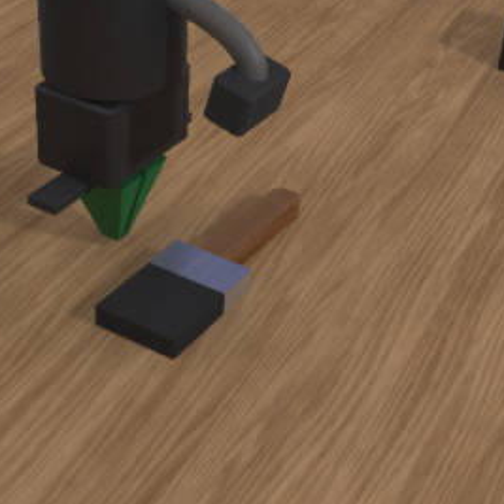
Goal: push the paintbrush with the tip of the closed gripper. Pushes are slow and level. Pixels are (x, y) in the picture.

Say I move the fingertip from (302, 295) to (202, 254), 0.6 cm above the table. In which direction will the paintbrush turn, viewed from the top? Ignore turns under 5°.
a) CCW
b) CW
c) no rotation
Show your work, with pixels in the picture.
In the picture, it goes mostly left.
The center of mass is at (204, 271).
The push's line passes above the center of mass.
Pushing left, above the center of mass, turns it counterclockwise.
Answer: a
